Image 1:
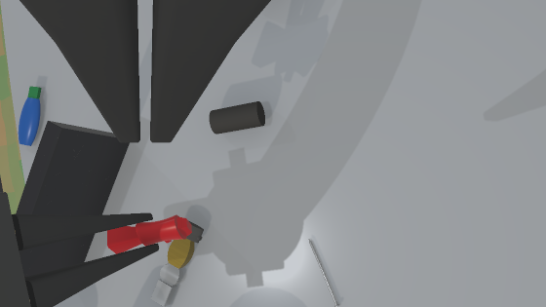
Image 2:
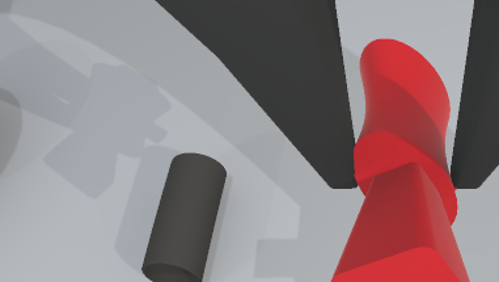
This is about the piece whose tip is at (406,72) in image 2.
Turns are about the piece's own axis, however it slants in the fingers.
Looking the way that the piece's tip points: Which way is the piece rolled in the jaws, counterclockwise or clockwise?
Counterclockwise
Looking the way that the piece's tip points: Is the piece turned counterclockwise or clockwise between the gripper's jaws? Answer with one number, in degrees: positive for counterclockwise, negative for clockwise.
28
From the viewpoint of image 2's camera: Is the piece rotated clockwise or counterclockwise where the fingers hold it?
Counterclockwise
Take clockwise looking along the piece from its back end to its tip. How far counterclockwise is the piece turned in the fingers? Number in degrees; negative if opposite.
28
